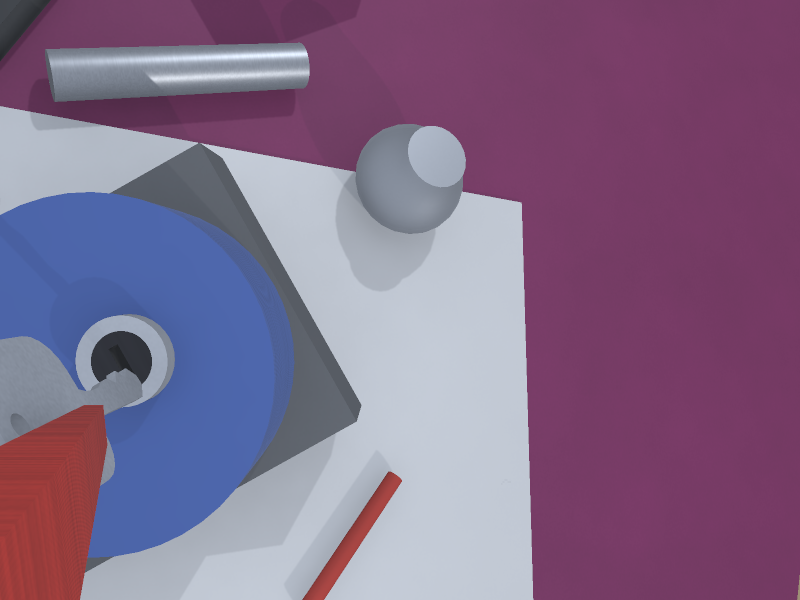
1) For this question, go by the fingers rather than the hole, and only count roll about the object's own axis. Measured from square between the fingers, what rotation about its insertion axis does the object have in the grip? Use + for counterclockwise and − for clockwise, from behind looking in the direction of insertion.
31°

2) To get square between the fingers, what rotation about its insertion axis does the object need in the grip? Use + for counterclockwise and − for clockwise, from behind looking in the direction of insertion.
-31°

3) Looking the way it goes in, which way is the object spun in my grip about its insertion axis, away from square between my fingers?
Counterclockwise

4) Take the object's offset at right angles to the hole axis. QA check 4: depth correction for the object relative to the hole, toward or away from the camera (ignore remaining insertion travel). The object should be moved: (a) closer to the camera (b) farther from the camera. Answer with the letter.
b

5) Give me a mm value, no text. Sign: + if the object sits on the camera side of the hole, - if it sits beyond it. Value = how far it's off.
2

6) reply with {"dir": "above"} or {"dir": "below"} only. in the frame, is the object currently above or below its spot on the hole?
{"dir": "below"}

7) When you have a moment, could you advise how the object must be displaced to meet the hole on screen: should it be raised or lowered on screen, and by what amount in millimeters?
Raised, 5 mm
